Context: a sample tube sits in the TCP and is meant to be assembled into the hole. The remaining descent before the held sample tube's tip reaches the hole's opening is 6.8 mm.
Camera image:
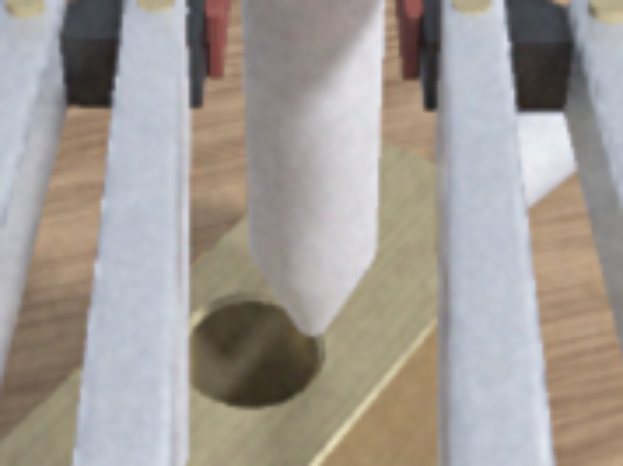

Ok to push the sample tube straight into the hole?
Not yet. Shift the sample tube 10.8 mm left. Then guide it straight in.
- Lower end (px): (311,323)
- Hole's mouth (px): (251,347)
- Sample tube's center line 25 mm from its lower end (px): (311,216)
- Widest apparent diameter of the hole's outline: 135 px
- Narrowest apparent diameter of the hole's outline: 107 px
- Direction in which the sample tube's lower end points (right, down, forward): [0.03, 0.87, 0.50]
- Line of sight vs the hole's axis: 42 deg
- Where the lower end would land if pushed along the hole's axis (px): (311,350)
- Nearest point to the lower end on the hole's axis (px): (250,320)
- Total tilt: 0 deg
